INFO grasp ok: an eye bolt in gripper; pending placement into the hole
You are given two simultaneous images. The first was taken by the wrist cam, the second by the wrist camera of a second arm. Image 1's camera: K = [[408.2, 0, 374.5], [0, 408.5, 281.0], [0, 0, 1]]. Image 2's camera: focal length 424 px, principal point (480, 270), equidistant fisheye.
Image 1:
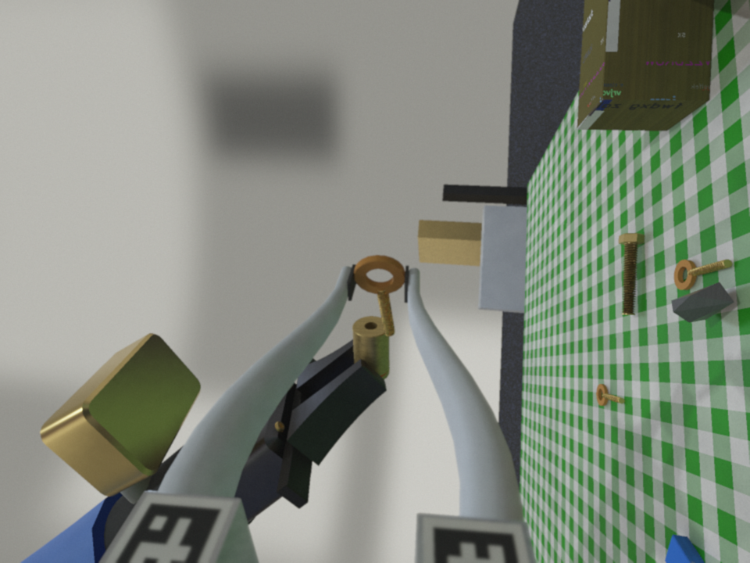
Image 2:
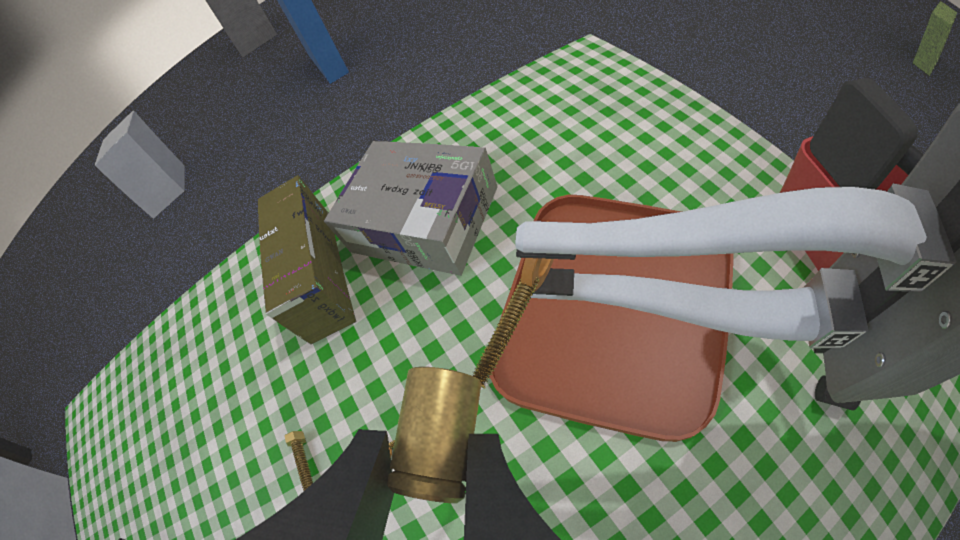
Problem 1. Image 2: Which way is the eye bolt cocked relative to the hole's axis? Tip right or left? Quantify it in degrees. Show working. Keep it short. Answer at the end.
Tip at (476, 384)
30 mm back along its center line: (528, 283)
If it were straight, that would be at (491, 279)
The difference has a component of 35.5 px right
At about 3.66 px/mm, that's 35.5 / 3.66 = 9.7 mm
Its rear end leans asin(9.7 / 30) = 19° that way, so its tip points left
Final answer: left, 19°
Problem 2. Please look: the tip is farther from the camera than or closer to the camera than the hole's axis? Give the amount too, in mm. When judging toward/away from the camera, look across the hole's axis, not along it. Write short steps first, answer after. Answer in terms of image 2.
Image 2: tip at (476, 384), hole at (444, 376)
Image 1: tip at (389, 332), hole at (370, 325)
Let g be the gap along the axis, d the offset away from image 2's camera, and s the offset to the right in image 2
s ≈ 7.8 mm
In image 2 it looks -0.6 mm out along the axis: 0.98 g - 0.21 d + 0.01 s = -0.6
In image 1 it looks 8.5 mm across the axis (right is positive): 0.99 d + 0.12 s = 8.5
Solving: g = 0.9 mm, d = 7.6 mm
Final answer: farther, 7.6 mm
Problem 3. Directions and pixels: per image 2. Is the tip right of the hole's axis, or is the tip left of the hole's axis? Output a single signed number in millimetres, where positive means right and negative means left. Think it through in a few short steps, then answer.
Tip at (476, 384), hole at (444, 376)
Gap along the axis ≈ 0.9 mm
Pushed straight in, it lands at (475, 388)
Its miss has a component of 32.4 px right
Scale that way ≈ 4.12 px/mm
Offset = 32.4 / 4.12 = 7.9 mm
Final answer: 7.9
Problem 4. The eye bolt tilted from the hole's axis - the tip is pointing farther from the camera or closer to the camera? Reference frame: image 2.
farther
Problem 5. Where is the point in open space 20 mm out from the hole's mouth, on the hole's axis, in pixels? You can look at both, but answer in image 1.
(369, 288)
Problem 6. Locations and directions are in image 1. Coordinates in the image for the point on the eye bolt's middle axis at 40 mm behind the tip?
(379, 273)
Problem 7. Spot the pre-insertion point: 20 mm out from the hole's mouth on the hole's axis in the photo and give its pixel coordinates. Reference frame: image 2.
(458, 299)
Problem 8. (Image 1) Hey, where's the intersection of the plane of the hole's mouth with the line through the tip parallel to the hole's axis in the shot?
(389, 334)
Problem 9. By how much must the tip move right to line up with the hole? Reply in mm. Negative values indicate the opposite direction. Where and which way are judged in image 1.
-8.6
